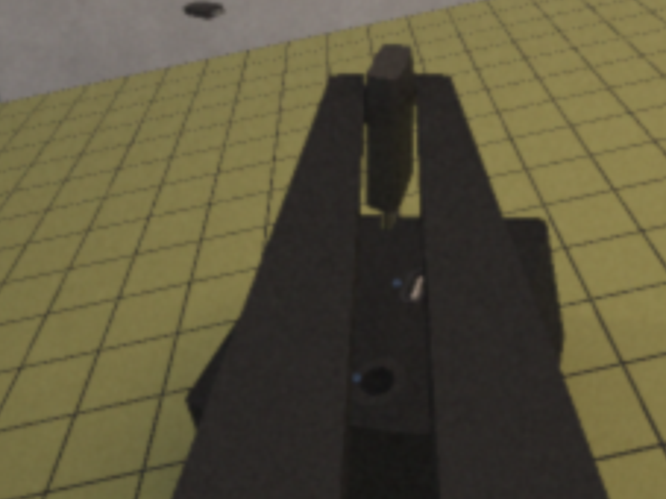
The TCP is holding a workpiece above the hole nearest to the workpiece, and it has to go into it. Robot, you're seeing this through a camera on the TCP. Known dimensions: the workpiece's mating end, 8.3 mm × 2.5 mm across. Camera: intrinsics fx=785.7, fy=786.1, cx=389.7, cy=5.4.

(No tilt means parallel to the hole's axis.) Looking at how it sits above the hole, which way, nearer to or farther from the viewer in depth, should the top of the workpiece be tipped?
Away from the viewer

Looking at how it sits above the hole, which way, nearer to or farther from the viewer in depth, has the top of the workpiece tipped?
Toward the viewer

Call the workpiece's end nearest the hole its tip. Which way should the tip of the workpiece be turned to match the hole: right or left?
Right

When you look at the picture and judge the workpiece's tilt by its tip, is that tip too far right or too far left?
The tip is too far left.

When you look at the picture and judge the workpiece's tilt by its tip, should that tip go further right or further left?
The tip should go further right.

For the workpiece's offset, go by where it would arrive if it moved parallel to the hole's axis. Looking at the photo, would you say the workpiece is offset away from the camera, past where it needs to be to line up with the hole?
No

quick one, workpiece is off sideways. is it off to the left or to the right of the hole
to the left
